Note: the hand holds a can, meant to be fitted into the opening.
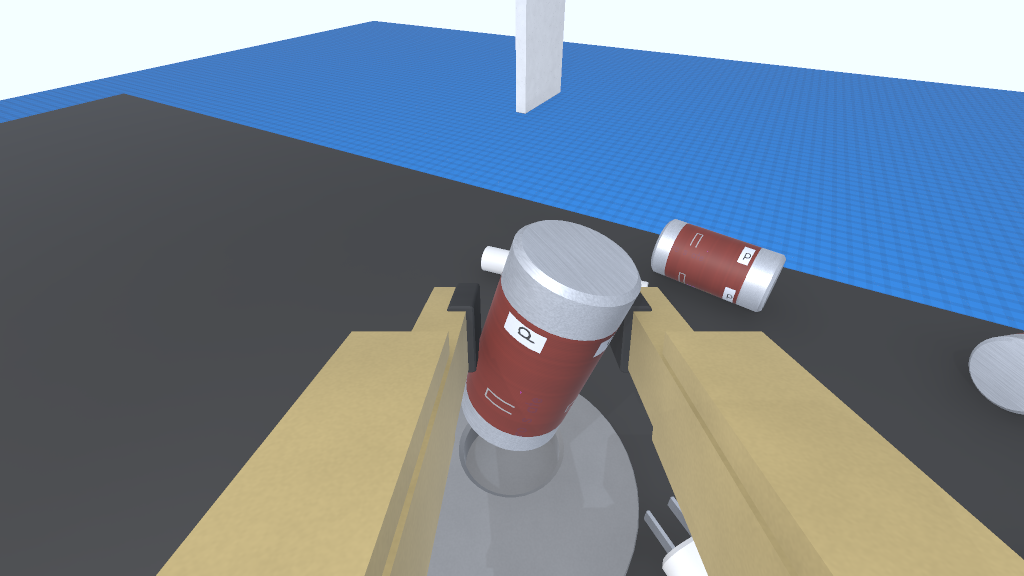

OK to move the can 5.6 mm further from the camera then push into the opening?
No. Tilt the can's top 17° to the left, pivoting on its bottom. Then make that move, and guide it straight in.
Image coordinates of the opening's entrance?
(511, 445)
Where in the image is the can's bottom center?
(510, 406)
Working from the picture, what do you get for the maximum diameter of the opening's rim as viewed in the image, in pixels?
96 px
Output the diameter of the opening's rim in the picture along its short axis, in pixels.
87 px
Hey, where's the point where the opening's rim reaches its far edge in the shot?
(510, 405)
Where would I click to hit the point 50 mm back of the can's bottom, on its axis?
(552, 315)
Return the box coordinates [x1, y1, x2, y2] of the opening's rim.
[463, 405, 559, 492]
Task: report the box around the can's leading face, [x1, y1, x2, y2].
[465, 370, 553, 448]
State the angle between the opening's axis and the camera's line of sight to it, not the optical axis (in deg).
31°
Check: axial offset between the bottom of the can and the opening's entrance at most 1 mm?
No
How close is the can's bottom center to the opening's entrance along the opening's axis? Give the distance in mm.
36.3 mm
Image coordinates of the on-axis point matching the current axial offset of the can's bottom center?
(510, 395)
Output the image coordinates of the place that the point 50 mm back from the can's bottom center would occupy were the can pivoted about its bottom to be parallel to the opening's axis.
(507, 311)
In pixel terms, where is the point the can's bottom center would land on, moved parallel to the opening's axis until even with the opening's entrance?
(511, 456)
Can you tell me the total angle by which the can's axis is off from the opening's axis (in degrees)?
17°
